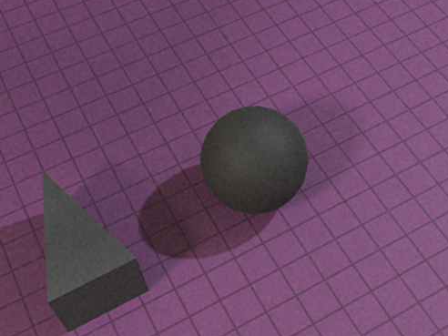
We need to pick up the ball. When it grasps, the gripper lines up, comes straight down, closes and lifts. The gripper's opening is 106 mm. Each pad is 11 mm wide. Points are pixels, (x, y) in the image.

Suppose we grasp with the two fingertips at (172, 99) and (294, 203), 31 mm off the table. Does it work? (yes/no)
yes
